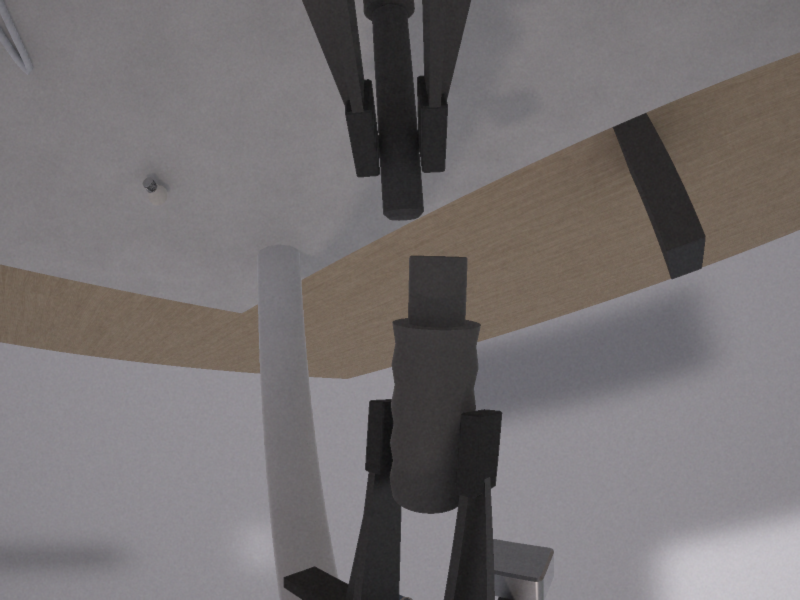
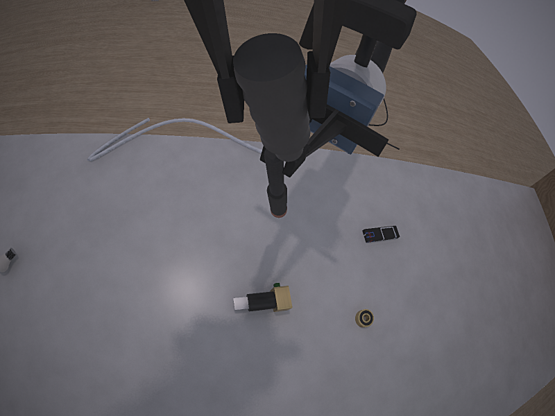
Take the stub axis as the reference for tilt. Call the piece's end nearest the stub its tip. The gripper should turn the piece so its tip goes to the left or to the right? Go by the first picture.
So the tip goes to the left.
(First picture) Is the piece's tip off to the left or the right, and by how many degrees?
The right, 5°
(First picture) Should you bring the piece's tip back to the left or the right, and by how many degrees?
The left, 5°
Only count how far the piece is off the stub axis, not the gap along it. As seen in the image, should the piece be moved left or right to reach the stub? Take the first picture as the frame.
Left
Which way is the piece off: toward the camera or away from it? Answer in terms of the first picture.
Toward the camera, 2 mm.
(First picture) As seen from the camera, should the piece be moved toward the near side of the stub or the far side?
far
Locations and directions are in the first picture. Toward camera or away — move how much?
2 mm away from the camera.
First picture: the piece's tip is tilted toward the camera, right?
yes
